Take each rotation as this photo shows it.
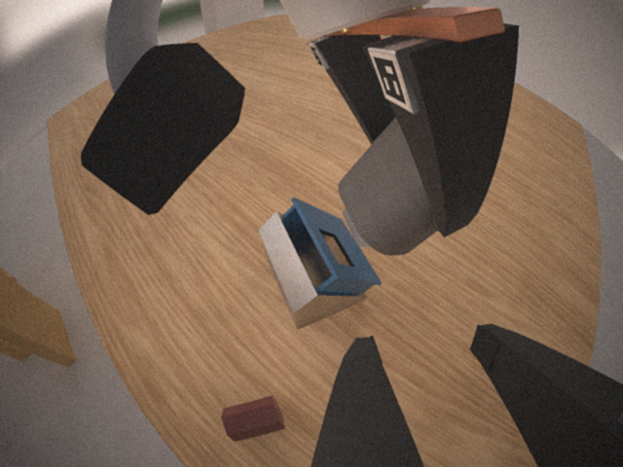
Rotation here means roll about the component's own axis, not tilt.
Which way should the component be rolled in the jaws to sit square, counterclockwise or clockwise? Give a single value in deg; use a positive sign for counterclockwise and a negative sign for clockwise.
-18
